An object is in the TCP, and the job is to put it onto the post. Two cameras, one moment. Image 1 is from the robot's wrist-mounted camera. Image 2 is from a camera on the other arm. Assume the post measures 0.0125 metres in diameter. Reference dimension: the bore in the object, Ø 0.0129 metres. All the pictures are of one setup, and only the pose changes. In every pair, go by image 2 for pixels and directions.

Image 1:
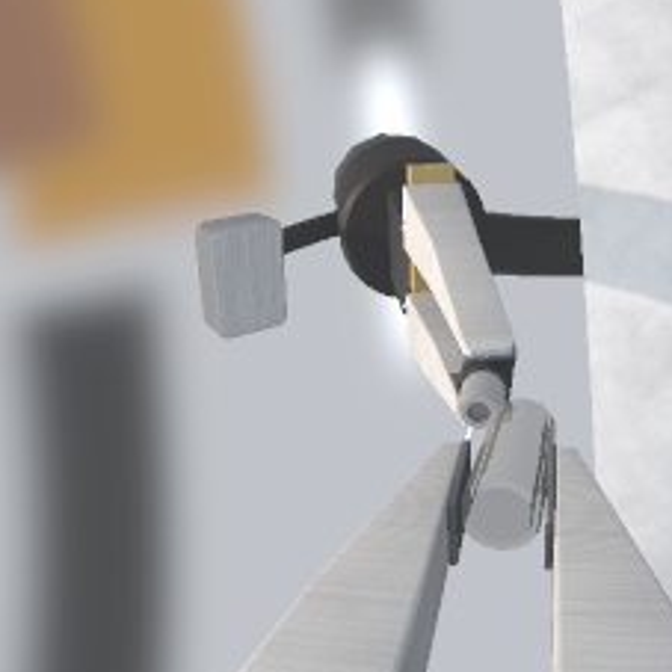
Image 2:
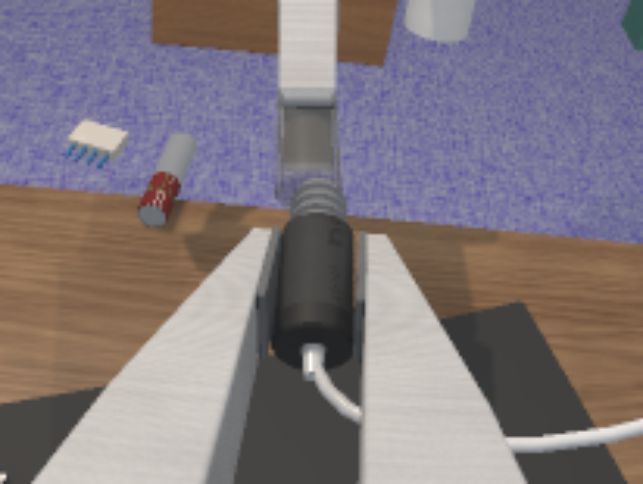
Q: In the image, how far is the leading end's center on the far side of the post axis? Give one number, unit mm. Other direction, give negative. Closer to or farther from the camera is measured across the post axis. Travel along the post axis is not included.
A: 12

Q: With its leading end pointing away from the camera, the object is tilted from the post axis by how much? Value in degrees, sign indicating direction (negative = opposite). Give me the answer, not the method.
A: 4

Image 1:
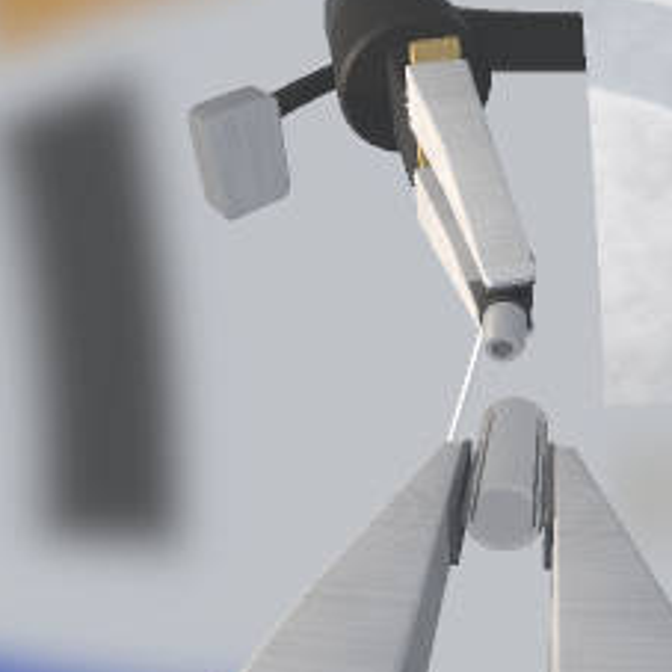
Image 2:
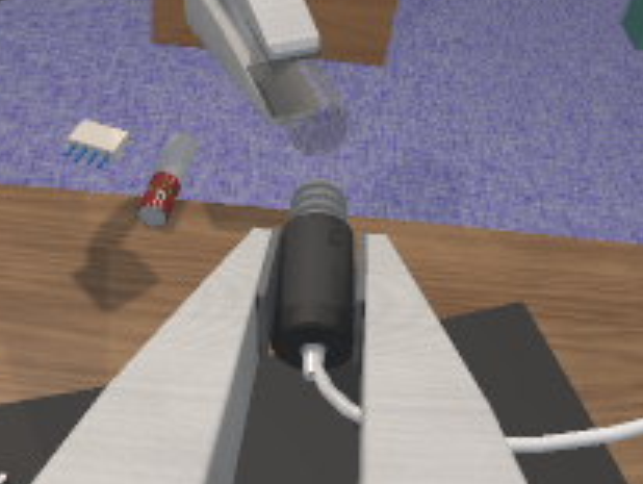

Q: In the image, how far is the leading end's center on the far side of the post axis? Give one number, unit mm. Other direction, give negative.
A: 4

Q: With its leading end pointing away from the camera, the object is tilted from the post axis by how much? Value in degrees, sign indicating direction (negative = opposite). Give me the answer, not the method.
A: 1

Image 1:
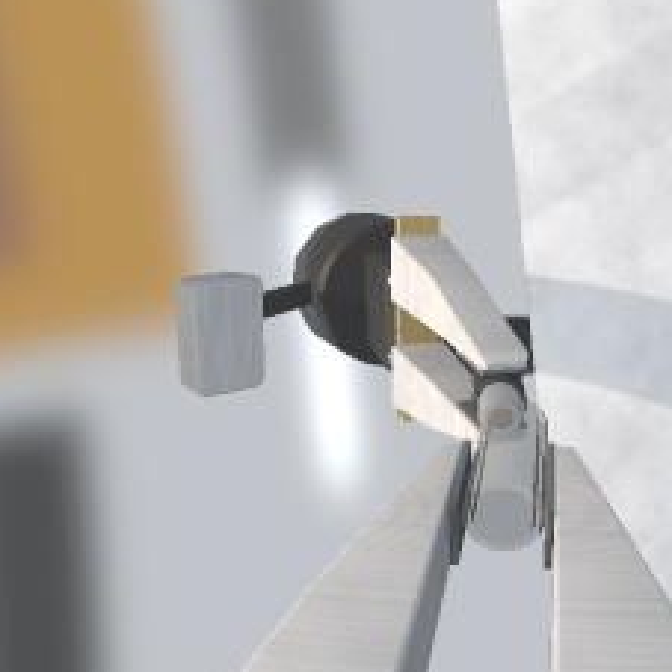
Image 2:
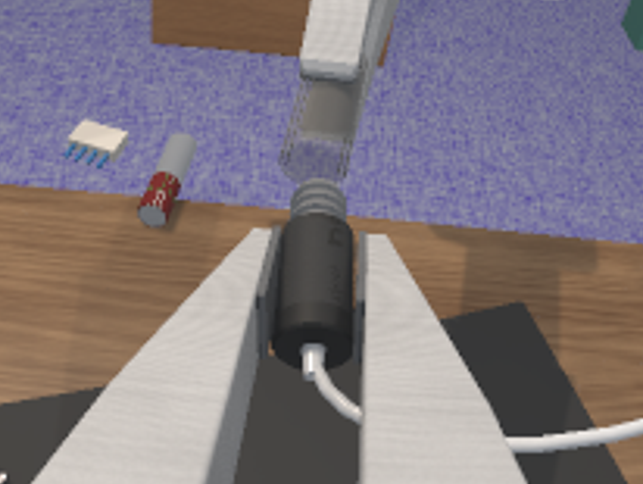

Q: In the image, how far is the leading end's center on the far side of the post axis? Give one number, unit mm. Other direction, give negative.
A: 3

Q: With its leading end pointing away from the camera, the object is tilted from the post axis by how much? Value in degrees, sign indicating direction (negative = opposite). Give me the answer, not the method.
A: 6

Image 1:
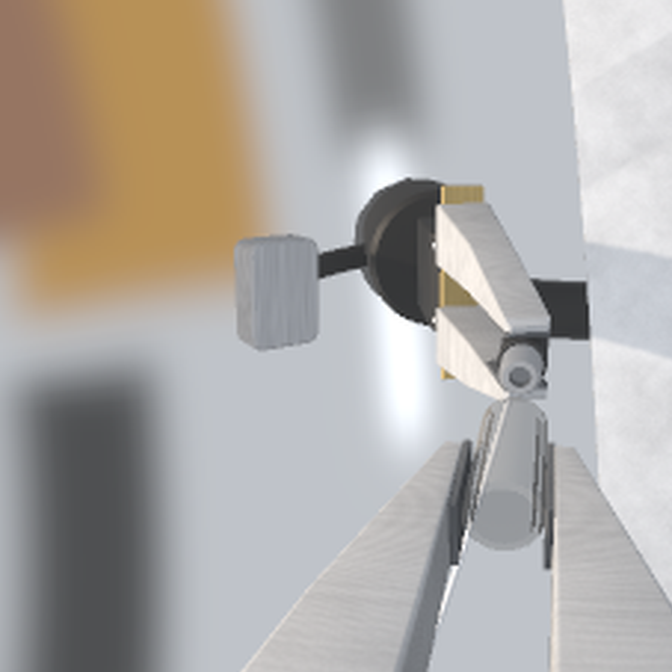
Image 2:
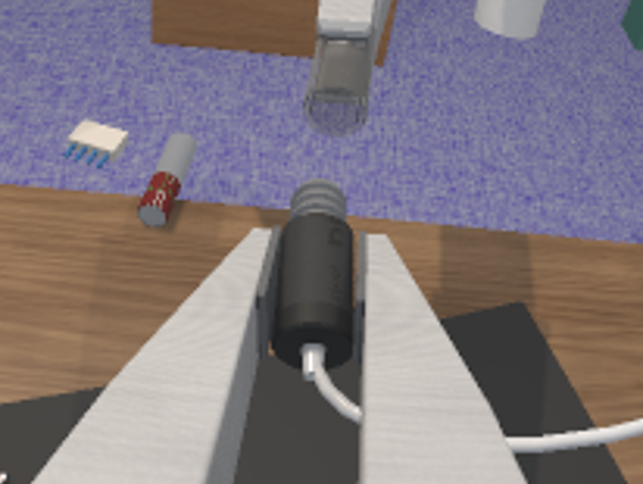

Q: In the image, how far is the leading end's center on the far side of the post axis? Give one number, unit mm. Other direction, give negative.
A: 0

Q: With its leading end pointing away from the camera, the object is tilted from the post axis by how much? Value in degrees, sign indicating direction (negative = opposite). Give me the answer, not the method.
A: 0

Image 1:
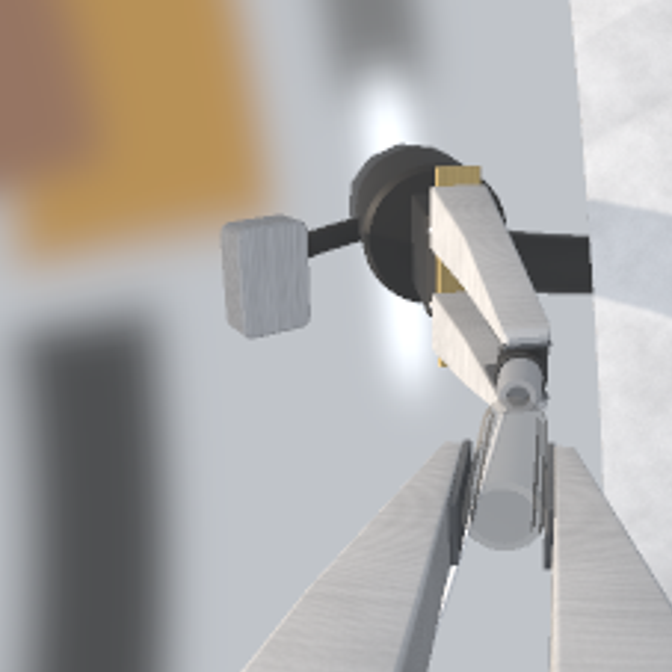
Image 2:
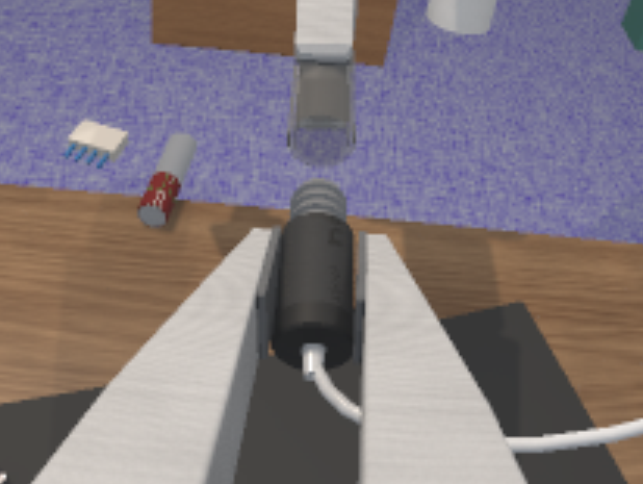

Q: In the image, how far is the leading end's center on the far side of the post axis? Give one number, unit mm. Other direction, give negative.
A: 0

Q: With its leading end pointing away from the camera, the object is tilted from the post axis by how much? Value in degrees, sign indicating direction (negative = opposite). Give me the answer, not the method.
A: 0

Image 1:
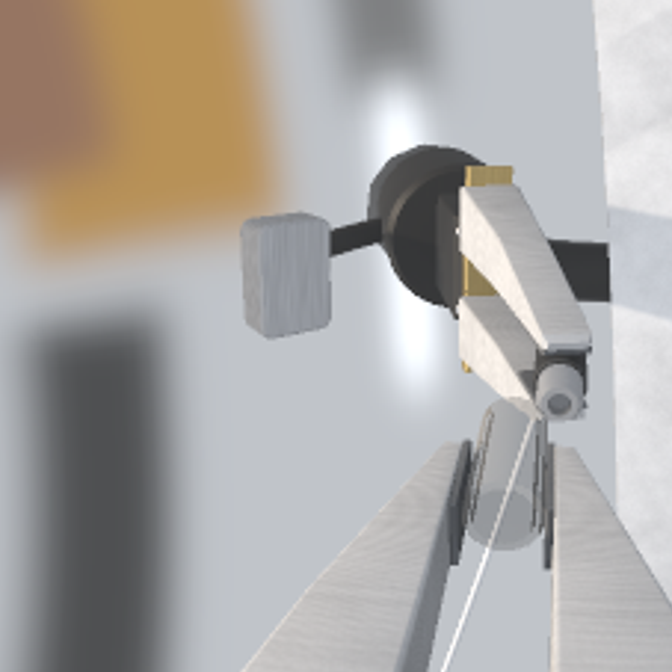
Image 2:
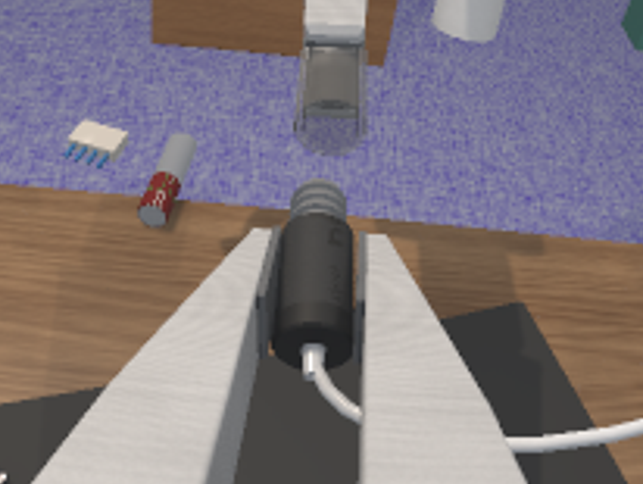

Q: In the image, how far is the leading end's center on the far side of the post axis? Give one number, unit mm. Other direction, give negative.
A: -11

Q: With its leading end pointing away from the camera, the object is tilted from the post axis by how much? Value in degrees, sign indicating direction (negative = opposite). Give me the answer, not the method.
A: -1
